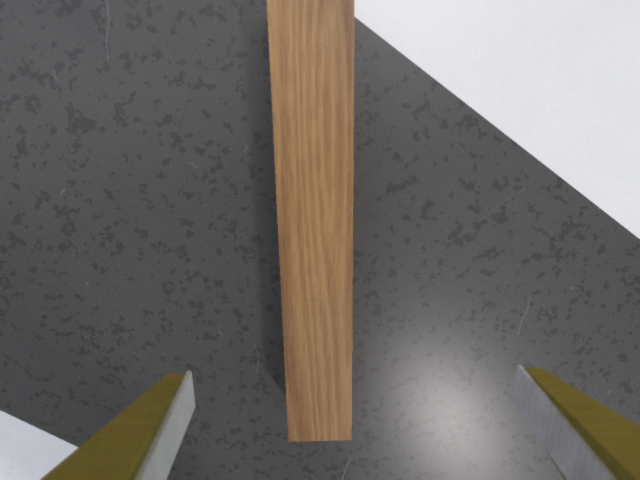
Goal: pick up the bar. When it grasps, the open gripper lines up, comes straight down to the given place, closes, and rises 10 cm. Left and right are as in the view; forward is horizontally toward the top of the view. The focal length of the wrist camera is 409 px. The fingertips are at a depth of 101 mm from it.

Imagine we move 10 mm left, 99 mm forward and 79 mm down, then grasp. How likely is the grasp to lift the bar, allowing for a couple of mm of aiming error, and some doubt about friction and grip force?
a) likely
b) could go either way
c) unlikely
a

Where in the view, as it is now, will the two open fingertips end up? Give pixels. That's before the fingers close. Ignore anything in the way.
[200, 12] and [420, 12]

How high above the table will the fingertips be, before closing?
8 mm

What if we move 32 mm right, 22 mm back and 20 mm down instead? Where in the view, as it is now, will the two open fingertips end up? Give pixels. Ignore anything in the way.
[323, 405] and [577, 401]

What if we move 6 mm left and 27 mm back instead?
[178, 475] and [476, 469]
